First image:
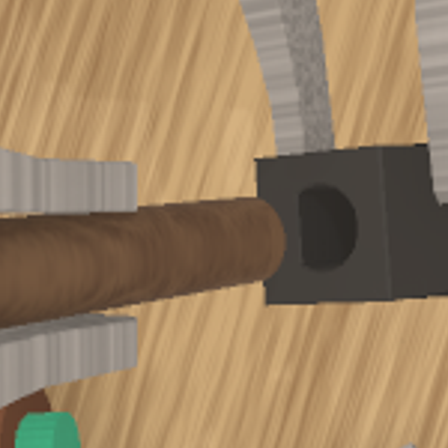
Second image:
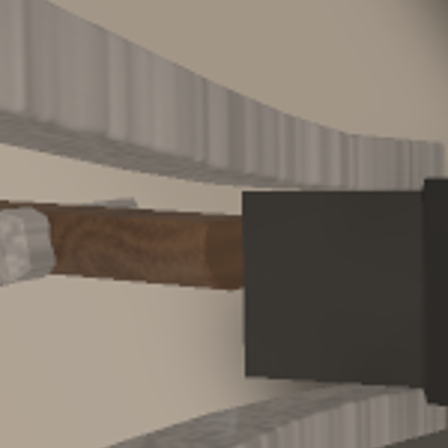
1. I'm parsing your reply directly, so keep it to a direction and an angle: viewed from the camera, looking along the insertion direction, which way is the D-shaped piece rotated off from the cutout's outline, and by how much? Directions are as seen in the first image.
clockwise 5°
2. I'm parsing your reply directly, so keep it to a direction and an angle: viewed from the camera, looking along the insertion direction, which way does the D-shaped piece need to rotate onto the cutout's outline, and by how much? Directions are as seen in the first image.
counterclockwise 5°
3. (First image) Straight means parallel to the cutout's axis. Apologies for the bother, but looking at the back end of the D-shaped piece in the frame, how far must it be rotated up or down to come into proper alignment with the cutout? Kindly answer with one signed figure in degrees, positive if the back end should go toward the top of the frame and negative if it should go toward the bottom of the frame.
+2°
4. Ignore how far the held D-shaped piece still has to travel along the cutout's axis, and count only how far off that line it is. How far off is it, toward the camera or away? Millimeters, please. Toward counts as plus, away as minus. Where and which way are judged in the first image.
-4.1 mm
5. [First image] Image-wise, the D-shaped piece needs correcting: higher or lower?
Higher
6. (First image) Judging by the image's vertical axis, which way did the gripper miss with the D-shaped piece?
Down
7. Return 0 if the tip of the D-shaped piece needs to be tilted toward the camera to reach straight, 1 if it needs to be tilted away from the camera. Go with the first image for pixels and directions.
1
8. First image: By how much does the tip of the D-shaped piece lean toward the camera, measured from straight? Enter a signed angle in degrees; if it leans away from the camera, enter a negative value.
3°
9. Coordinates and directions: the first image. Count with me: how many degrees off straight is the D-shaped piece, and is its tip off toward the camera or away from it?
3 degrees, toward the camera.
